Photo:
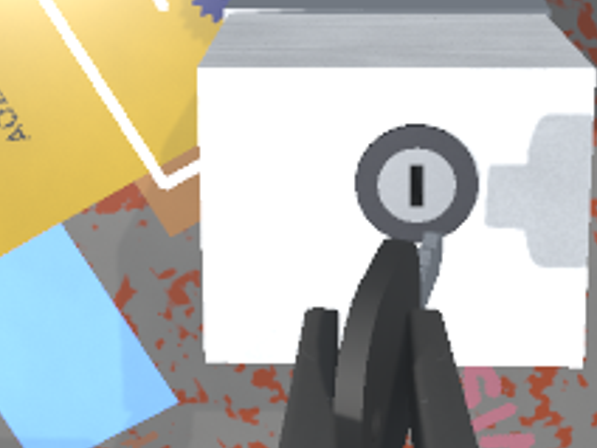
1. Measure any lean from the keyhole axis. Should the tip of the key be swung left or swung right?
It should be swung left.
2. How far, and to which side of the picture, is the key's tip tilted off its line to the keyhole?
17° to the right
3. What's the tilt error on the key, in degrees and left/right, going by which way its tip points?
17° right
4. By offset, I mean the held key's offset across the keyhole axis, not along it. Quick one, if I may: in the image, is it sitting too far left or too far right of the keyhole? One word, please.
right
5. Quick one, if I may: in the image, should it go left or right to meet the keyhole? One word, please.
left
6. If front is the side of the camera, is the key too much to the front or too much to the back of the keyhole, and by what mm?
Too much to the back, 1.9 mm.
